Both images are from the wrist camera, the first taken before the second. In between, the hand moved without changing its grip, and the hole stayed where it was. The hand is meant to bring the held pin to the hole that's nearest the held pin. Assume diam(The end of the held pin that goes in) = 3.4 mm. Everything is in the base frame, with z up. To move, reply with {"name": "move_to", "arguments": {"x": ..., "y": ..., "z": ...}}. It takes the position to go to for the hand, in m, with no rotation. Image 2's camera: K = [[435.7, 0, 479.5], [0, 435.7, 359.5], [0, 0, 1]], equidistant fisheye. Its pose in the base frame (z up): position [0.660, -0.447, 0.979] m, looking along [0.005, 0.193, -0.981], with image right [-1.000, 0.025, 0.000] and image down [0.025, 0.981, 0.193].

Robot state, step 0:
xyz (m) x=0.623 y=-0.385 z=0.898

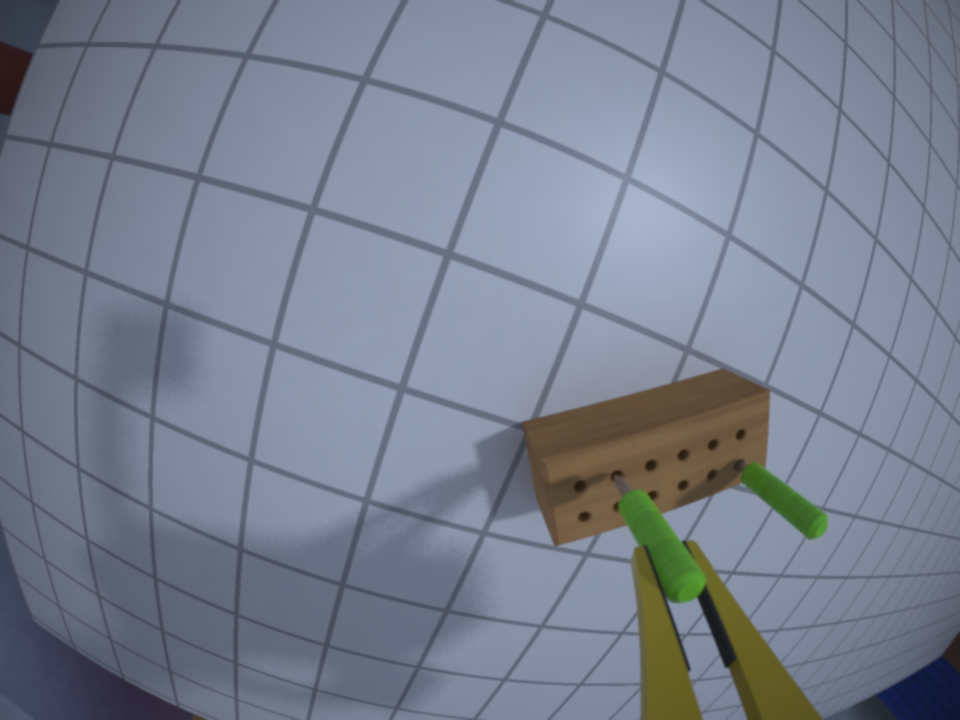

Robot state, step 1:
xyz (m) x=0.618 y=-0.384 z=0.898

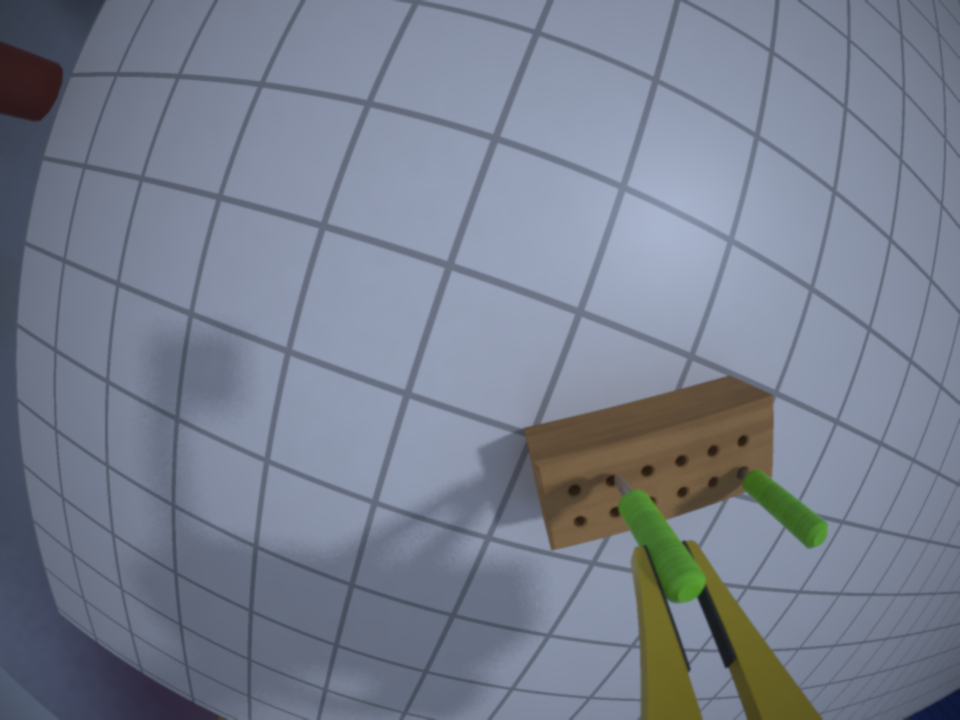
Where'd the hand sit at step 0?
x=0.623 y=-0.385 z=0.898
